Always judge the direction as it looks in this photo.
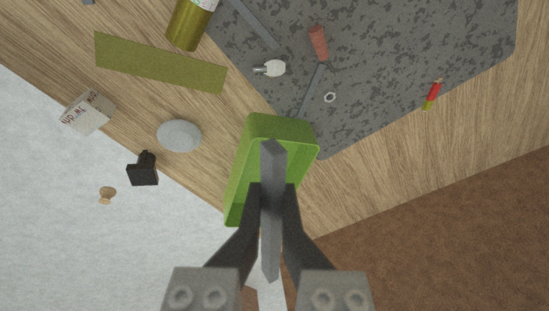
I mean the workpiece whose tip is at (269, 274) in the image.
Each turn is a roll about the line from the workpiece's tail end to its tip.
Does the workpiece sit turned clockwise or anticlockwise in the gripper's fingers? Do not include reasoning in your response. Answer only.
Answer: Anticlockwise
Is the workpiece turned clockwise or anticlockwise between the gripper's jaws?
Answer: Anticlockwise
